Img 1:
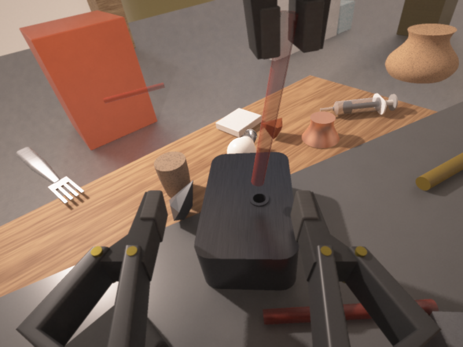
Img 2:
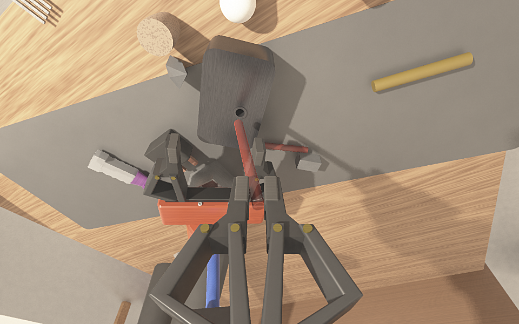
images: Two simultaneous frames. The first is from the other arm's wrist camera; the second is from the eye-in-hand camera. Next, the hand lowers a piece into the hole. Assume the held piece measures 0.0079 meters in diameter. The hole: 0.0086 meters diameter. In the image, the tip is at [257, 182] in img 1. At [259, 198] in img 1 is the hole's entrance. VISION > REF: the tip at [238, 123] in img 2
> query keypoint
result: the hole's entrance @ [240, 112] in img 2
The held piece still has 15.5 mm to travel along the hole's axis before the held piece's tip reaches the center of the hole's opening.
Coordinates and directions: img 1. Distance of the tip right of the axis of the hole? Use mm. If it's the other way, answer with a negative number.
-0.5

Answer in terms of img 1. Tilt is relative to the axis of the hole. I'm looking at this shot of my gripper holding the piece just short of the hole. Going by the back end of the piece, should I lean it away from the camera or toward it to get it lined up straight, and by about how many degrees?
Toward the camera, 2°

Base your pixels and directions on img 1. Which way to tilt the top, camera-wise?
Toward the camera.
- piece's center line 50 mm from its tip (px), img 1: [271, 107]
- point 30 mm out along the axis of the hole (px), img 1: [257, 162]
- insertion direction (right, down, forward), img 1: [0.11, 0.76, 0.64]
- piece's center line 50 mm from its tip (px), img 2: [247, 160]
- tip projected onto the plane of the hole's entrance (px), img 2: [239, 113]
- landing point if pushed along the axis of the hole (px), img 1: [258, 199]

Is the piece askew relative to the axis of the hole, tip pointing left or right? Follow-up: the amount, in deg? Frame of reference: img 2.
left, 11°

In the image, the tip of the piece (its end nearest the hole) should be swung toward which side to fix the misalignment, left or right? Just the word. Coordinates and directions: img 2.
right
